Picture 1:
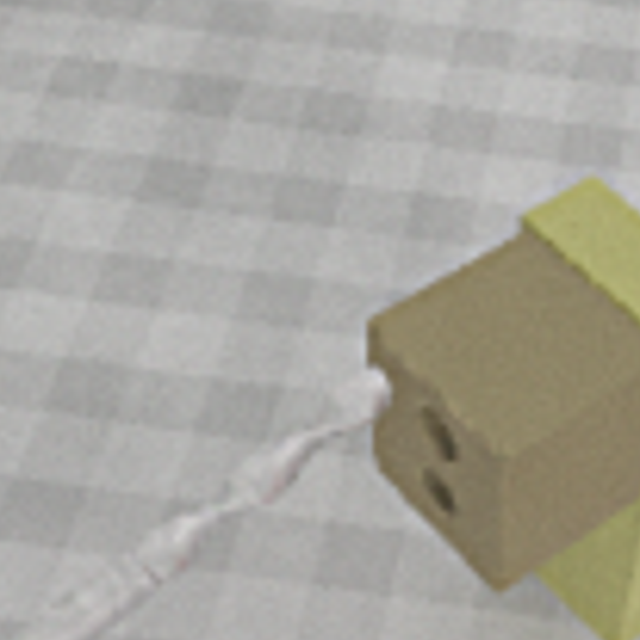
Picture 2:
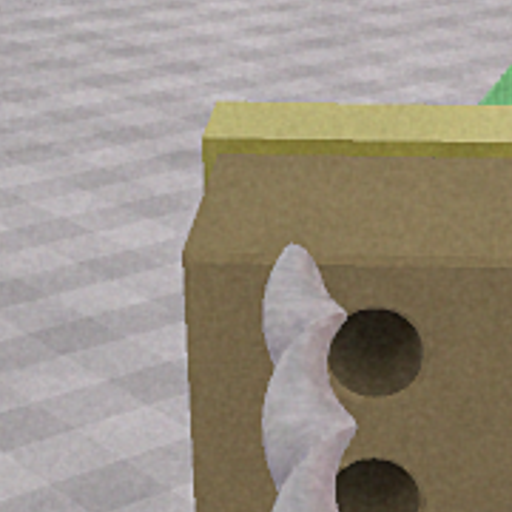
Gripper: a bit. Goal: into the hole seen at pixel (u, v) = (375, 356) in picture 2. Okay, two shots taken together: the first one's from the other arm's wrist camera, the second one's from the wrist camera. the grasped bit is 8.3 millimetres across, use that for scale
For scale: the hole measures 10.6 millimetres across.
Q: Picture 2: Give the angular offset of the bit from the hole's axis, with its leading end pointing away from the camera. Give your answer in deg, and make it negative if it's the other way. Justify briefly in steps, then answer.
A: Leading end at x=303, y=278
30 mm back along its center line: x=310, y=432
If it were straight, that would be at x=283, y=402
The difference has a component of 28.3 px away from the camera
At about 10.45 px/mm, that's 28.3 / 10.45 = 2.7 mm
Its rear end leans asin(2.7 / 30) = 5° that way, so its leading end points toward the camera
=> -5
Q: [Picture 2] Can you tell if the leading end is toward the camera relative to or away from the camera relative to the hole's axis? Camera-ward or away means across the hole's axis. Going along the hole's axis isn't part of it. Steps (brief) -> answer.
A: Picture 2: leading end at x=303, y=278, hole at x=375, y=356
Picture 1: leading end at x=382, y=384, hole at x=435, y=433
Let g be the gap along the axis, d the offset away from picture 2's camera, and s the offset to the right in picture 2
s ≈ -8.3 mm
In picture 2 it looks -7.6 mm out along the axis: 0.4 g + 0.92 d + 0.06 s = -7.6
In picture 1 it looks 3.1 mm out along the axis: 0.93 g + 0.34 d - 0.16 s = 3.1
Solving: g = 5.6 mm, d = -10.2 mm
=> toward
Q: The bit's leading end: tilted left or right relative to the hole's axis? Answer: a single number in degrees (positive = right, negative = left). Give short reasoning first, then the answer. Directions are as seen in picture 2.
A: Leading end at x=303, y=278
30 mm back along its center line: x=310, y=432
If it were straight, that would be at x=283, y=402
The difference has a component of 28.8 px right
At about 11.62 px/mm, that's 28.8 / 11.62 = 2.5 mm
Its rear end leans asin(2.5 / 30) = 5° that way, so its leading end points left
=> -5
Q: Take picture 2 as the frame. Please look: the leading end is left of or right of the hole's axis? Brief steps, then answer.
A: Leading end at x=303, y=278, hole at x=375, y=356
Gap along the axis ≈ 5.5 mm
Pushed straight in, it lands at x=306, y=260
Its miss has a component of 77.7 px left
Scale that way ≈ 9.31 px/mm
Offset = 77.7 / 9.31 = 8.3 mm
=> left
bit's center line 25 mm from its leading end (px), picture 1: x=269, y=472
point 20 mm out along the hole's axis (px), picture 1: x=343, y=491
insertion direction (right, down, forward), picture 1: [0.76, -0.51, 0.40]
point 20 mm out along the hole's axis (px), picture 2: x=372, y=437
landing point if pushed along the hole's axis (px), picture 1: x=408, y=368
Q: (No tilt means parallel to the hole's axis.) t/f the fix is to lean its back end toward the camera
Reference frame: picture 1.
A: true
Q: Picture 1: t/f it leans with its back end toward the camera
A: false
